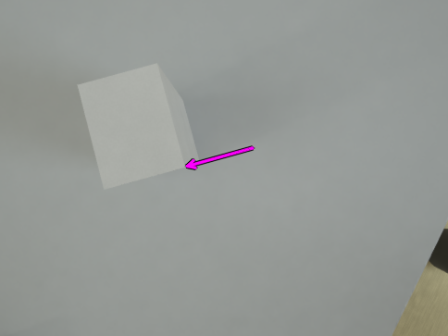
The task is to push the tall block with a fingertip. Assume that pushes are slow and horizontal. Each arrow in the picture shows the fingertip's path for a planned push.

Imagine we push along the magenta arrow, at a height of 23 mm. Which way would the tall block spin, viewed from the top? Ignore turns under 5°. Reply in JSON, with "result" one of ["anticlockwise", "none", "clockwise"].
{"result": "clockwise"}
